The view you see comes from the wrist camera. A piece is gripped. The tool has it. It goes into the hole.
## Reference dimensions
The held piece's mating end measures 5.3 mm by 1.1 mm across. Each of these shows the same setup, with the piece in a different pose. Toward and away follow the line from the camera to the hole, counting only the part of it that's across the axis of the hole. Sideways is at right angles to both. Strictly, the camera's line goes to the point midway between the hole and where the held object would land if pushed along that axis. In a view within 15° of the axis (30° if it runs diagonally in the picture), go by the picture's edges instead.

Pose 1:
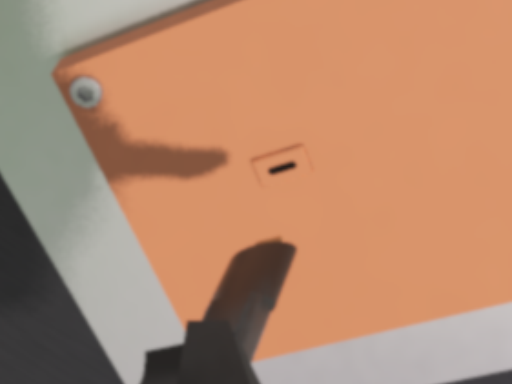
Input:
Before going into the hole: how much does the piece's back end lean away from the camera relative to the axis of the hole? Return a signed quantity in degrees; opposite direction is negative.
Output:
-1

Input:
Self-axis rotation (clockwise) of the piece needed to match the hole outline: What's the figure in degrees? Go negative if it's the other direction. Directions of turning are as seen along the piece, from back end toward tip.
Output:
3

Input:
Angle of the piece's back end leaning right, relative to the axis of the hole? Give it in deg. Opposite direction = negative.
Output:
-10

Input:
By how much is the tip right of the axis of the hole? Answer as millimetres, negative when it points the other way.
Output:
-1.1

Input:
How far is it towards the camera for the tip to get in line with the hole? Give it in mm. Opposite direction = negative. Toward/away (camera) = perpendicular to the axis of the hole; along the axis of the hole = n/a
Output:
0.5

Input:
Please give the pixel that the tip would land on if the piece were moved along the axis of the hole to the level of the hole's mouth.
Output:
x=276, y=169

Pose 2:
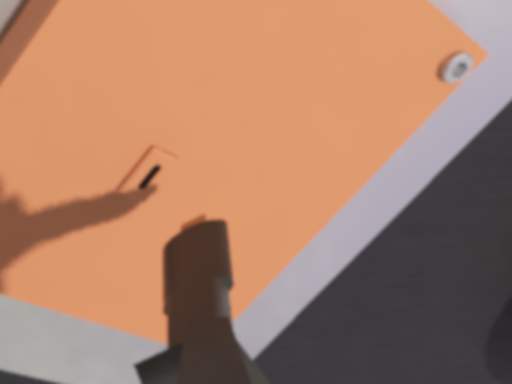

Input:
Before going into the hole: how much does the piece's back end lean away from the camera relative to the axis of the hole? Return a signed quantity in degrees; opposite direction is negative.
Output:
-16

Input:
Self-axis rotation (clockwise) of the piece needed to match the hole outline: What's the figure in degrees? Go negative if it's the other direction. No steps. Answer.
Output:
-20

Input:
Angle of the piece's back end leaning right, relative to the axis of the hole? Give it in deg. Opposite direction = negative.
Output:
-15

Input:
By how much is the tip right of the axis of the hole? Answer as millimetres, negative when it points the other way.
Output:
3.0

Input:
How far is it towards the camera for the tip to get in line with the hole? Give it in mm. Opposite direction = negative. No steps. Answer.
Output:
4.5

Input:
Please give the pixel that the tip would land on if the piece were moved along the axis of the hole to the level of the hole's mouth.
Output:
x=172, y=184

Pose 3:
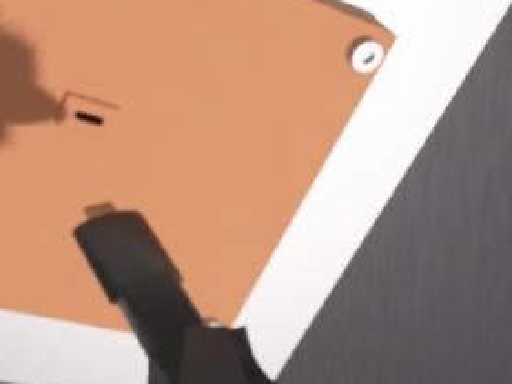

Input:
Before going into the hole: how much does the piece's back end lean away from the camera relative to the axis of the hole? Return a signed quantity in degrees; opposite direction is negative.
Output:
9

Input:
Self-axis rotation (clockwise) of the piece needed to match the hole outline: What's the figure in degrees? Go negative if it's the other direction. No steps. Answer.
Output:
25

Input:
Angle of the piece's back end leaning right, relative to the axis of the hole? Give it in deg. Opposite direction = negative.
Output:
6

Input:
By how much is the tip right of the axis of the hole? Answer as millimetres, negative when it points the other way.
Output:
-4.6

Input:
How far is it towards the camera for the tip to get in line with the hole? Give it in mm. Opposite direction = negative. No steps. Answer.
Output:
4.5

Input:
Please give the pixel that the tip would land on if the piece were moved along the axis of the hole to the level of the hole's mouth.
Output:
x=74, y=147

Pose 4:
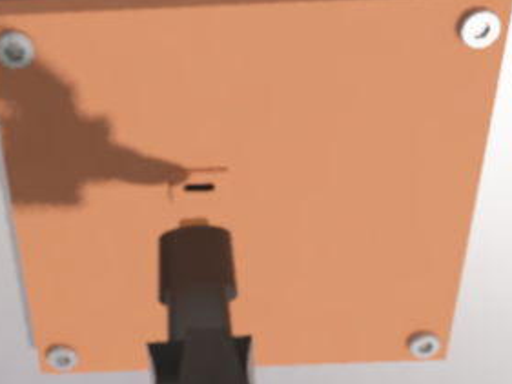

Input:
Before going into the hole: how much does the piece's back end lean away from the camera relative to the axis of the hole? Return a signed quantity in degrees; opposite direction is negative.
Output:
0

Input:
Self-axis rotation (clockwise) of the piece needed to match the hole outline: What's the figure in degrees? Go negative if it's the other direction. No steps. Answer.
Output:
3

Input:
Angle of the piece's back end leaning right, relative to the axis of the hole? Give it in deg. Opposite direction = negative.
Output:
0

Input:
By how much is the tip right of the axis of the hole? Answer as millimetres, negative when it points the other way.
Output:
-1.4

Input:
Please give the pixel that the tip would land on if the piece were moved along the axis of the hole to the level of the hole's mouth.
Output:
x=191, y=187

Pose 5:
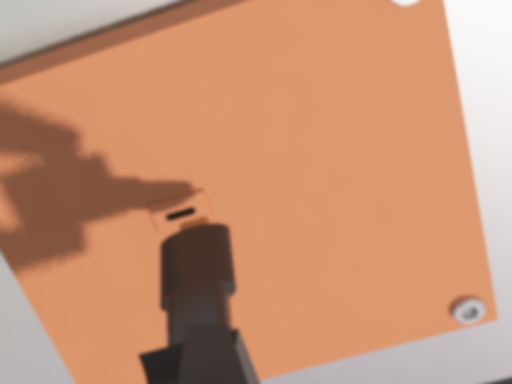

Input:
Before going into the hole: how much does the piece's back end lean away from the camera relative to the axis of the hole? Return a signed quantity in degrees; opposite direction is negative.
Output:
0

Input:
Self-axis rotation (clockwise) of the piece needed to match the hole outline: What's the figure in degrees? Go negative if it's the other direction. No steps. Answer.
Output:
0

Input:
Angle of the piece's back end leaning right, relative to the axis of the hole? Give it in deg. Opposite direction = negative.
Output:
0

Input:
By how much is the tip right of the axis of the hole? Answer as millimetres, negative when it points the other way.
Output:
2.3

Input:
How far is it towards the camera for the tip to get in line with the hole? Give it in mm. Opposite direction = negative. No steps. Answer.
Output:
-3.0

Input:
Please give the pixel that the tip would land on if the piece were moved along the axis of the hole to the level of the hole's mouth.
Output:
x=192, y=199

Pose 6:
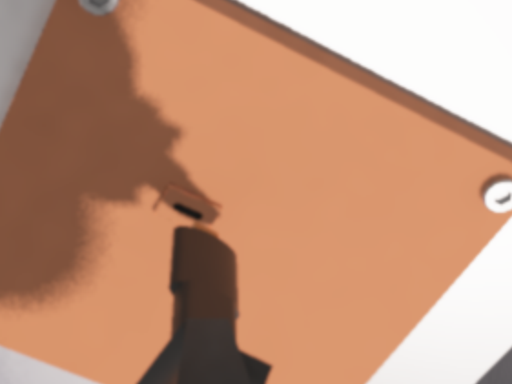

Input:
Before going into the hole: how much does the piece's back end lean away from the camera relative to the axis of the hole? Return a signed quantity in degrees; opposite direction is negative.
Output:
-1

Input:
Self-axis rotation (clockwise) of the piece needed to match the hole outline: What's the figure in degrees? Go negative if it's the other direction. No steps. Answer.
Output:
-3

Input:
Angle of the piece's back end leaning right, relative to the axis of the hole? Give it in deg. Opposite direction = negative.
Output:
-1

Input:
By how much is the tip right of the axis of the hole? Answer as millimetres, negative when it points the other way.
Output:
3.2

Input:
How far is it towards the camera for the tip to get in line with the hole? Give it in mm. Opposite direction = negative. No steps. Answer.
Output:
1.8

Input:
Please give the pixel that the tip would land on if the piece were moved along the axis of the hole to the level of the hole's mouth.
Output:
x=205, y=220

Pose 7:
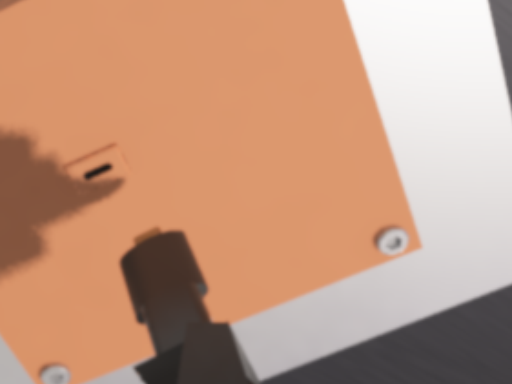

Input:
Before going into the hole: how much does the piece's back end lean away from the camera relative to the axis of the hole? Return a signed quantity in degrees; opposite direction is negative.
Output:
0

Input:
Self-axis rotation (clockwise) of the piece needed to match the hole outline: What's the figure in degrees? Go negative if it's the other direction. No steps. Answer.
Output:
1

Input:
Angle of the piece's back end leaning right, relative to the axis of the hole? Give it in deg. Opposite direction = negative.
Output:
6

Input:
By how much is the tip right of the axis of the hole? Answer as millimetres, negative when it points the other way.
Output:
7.5

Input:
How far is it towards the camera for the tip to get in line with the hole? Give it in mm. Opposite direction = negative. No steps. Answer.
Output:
5.1

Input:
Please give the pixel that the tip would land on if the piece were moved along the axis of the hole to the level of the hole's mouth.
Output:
x=139, y=190

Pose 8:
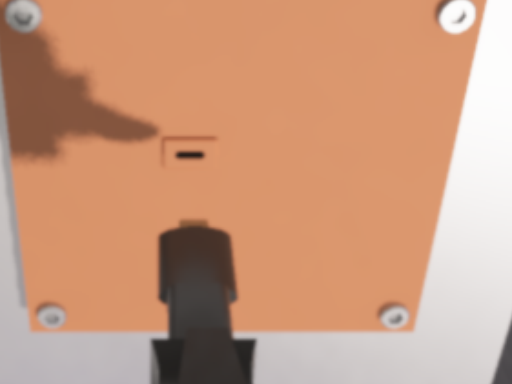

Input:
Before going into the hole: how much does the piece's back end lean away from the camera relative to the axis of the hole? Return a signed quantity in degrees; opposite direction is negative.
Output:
0

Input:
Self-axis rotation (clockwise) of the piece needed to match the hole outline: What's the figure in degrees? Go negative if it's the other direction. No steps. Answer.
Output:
0

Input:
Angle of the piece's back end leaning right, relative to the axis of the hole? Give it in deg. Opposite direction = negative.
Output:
0

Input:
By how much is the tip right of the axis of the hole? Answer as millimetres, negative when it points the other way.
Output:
0.0

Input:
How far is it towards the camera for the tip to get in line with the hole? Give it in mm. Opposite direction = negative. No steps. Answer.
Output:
0.0

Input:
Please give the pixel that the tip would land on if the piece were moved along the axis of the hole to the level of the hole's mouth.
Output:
x=190, y=155
